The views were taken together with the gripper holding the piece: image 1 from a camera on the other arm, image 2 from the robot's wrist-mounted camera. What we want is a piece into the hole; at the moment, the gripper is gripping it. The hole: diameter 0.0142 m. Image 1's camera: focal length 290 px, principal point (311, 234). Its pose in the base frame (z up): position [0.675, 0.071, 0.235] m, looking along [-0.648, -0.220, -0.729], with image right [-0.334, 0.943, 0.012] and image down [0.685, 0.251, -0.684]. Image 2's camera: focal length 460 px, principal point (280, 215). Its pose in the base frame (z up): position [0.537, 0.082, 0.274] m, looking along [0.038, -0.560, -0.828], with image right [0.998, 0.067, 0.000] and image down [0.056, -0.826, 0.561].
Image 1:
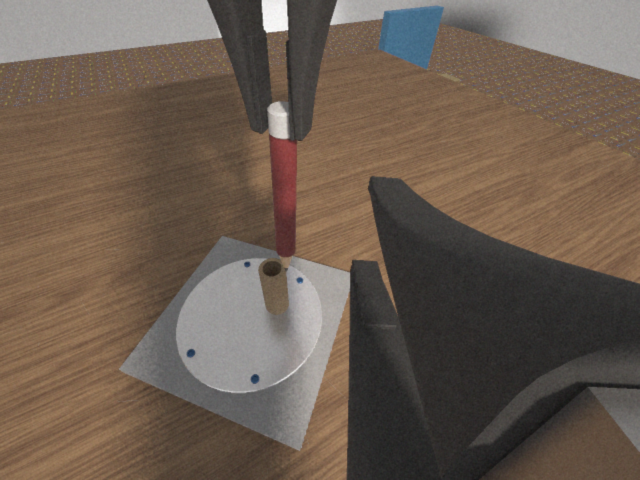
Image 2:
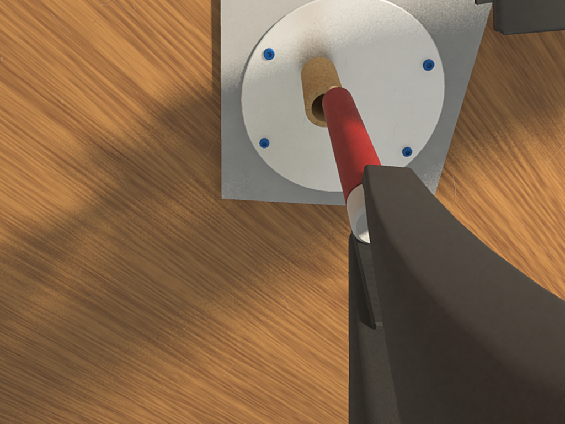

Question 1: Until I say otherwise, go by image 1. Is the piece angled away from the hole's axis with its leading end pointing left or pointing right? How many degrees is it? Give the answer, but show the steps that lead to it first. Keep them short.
Leading end at (286, 270)
50 mm back along its center line: (285, 220)
If it were straight, that would be at (282, 220)
The difference has a component of 3.0 px right
At about 1.72 px/mm, that's 3.0 / 1.72 = 1.7 mm
Its rear end leans asin(1.7 / 50) = 2° that way, so its leading end points left
Final answer: left, 2°
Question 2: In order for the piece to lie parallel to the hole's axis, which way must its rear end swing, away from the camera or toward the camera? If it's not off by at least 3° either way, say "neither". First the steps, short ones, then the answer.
If it were straight, the piece would be seen about 36° from end-on
It's seen about 35° from end-on
Its rear end leans 36 - 35 = 1° toward the camera, so its leading end points away from the camera
Final answer: neither
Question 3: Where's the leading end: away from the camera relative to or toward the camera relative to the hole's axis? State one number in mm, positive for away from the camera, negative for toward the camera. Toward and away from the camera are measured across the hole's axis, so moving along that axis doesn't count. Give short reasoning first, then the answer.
Image 1: leading end at (286, 270), hole at (272, 268)
Image 2: leading end at (332, 85), hole at (326, 107)
Let g be the gap along the axis, d the offset away from image 1's camera, and s the offset to the right in image 1
s ≈ 10.0 mm
In image 1 it looks -3.3 mm out along the axis: 0.6 g + 0.8 d - 0.03 s = -3.3
In image 2 it looks 4.7 mm across the axis (right is positive): -0.98 d - 0.17 s = 4.7
Solving: g = 3.7 mm, d = -6.5 mm
Final answer: -6.5
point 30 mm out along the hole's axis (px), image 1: (268, 241)
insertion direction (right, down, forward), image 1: [-0.01, 0.68, 0.73]
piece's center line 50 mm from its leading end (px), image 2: (345, 125)
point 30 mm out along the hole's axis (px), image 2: (332, 133)
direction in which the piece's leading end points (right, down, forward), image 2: [0.00, -0.53, 0.85]
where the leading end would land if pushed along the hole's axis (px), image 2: (331, 83)
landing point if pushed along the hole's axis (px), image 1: (286, 273)
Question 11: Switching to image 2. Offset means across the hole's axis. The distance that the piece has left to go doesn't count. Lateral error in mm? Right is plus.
5.1 mm
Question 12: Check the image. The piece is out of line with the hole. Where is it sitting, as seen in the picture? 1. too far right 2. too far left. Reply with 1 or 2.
1
